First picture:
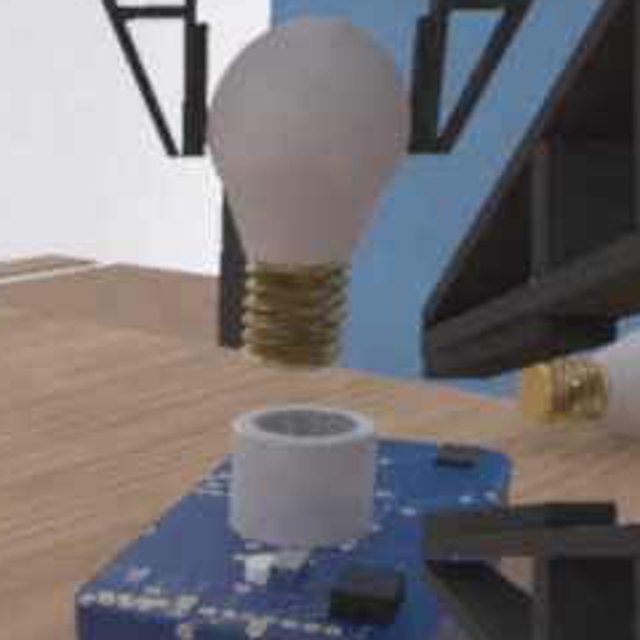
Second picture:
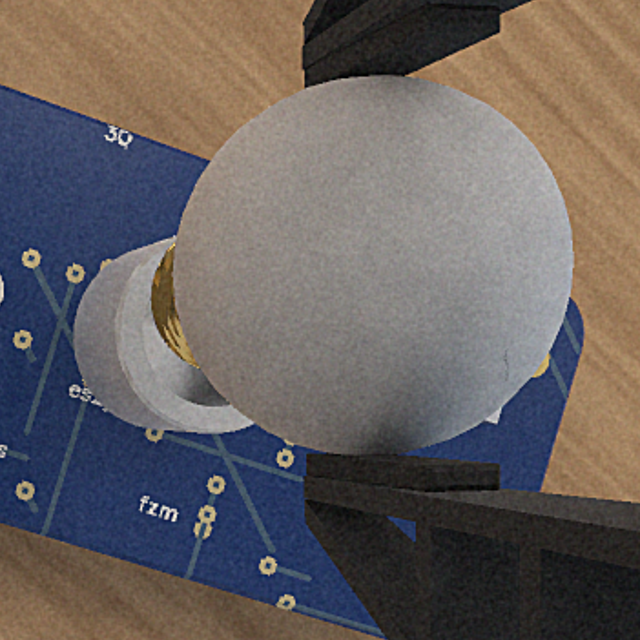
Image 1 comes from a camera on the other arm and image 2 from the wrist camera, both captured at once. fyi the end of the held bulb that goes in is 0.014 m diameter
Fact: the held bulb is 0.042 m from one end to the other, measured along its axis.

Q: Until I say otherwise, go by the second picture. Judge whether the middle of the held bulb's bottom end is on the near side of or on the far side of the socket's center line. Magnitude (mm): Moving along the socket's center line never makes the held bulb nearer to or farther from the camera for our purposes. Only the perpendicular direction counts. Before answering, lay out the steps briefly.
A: The second picture: leading end at [223, 298], socket at [215, 331]
The first picture: leading end at [292, 356], socket at [305, 422]
Let g be the gap along the axis, d the offset away from the second picture's camera, and s the offset downward in the second picture
s ≈ -2.9 mm
In the second picture it looks 1.0 mm out along the axis: 0.38 g + 0.92 d + 0.03 s = 1.0
In the first picture it looks 8.8 mm out along the axis: 0.97 g + 0.25 d + 0.06 s = 8.8
Solving: g = 10.0 mm, d = -3.0 mm
So: Near side, 3.0 mm
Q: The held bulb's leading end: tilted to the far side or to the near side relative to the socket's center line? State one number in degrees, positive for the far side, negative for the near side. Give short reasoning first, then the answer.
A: Leading end at [223, 298]
30 mm back along its center line: [366, 268]
If it were straight, that would be at [400, 265]
The difference has a component of 33.5 px to the near side
At about 13.92 px/mm, that's 33.5 / 13.92 = 2.4 mm
Its rear end leans asin(2.4 / 30) = 5° that way, so its leading end points to the far side
So: 5
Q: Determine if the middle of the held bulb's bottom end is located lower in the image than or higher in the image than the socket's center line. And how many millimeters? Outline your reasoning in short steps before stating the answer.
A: Leading end at [223, 298], socket at [215, 331]
Gap along the axis ≈ 10.1 mm
Pushed straight in, it lands at [182, 306]
Its miss has a component of 29.8 px toward the top of the picture
Scale that way ≈ 10.24 px/mm
Offset = 29.8 / 10.24 = 2.9 mm
So: Higher, 2.9 mm
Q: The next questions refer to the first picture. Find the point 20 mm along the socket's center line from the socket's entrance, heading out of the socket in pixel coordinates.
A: [313, 278]
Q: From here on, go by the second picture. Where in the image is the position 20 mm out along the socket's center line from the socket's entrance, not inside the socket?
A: [309, 319]
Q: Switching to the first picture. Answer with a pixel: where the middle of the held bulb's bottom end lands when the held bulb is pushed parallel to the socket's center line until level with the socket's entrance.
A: [288, 429]
